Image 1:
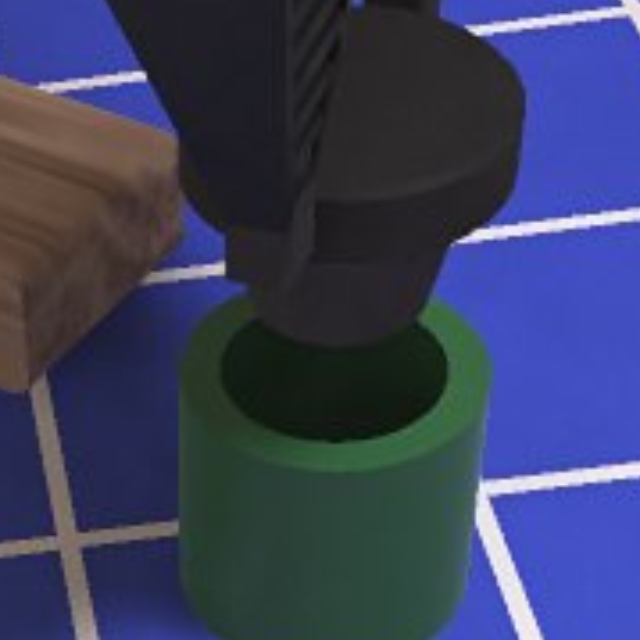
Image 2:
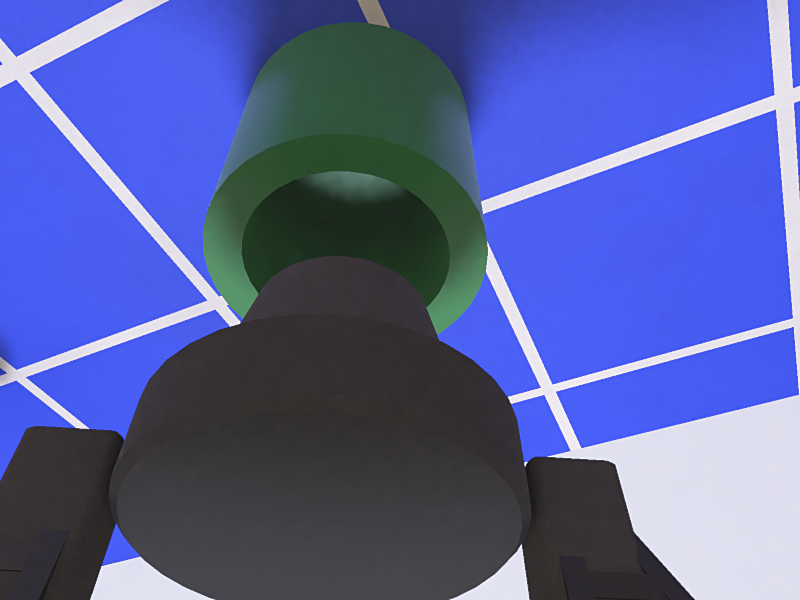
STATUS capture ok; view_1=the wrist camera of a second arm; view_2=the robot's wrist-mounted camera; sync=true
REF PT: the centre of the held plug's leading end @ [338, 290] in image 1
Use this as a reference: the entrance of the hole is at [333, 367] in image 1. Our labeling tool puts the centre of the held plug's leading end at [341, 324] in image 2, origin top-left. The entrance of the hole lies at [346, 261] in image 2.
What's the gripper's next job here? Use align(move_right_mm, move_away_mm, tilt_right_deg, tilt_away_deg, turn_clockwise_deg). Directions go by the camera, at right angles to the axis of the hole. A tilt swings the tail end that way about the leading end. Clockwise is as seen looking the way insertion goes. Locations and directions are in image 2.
align(-0.1, -0.1, 0, 0, 0)
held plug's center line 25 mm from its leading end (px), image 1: [347, 122]
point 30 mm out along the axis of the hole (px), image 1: [343, 176]
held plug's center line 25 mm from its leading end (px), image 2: [325, 497]
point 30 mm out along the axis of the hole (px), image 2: [330, 434]
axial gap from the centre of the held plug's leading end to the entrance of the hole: 12.7 mm
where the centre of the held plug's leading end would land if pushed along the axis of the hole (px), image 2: [347, 261]
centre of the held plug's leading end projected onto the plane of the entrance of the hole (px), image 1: [334, 367]

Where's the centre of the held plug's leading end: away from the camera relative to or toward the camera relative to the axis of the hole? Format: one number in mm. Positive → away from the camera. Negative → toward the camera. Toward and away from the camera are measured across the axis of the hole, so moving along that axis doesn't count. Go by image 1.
0.1
